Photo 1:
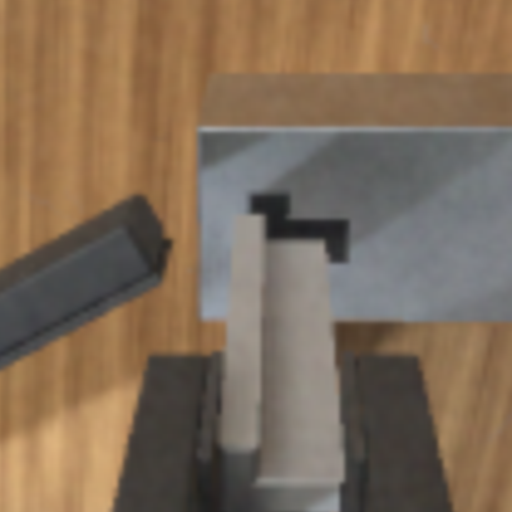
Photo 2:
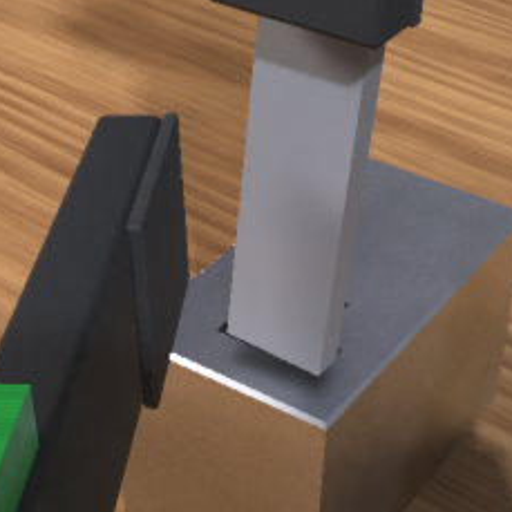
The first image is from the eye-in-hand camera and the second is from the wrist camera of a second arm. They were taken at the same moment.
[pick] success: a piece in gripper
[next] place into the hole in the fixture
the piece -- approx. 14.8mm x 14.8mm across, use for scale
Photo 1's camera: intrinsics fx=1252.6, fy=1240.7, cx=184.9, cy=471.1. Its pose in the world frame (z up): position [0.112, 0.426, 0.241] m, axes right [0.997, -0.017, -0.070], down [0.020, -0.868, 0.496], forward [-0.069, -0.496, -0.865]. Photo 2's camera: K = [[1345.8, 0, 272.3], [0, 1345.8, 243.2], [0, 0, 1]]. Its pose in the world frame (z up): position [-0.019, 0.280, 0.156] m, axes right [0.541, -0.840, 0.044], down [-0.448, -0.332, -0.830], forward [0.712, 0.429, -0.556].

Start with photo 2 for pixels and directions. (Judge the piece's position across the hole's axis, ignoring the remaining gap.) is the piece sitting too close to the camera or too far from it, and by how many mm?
too close to the camera, 3.7 mm
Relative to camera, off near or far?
Near
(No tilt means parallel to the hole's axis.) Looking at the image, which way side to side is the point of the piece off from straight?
Left
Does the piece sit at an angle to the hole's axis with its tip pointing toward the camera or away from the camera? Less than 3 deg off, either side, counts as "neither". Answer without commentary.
neither
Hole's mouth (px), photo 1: [298, 241]
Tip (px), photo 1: [279, 255]
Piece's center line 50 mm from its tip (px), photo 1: [281, 402]
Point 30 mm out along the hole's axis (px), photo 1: [300, 309]
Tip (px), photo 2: [299, 331]
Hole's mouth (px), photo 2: [297, 322]
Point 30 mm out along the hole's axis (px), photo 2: [310, 140]
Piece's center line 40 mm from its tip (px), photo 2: [333, 79]
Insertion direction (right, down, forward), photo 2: [-0.04, 0.83, 0.56]
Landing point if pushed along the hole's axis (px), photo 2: [299, 338]
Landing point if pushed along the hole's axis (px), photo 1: [279, 252]
